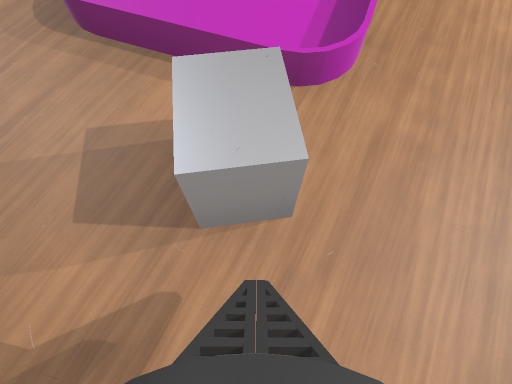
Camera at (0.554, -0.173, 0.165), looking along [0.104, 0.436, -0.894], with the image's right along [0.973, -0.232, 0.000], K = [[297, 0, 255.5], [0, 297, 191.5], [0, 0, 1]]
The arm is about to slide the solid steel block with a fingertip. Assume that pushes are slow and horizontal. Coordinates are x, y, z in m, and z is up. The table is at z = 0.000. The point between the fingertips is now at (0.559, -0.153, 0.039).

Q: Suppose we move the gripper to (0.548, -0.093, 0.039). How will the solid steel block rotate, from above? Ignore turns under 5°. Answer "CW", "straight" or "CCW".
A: CW

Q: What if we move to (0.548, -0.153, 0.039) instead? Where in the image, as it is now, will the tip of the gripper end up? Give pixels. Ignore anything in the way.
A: (228, 291)
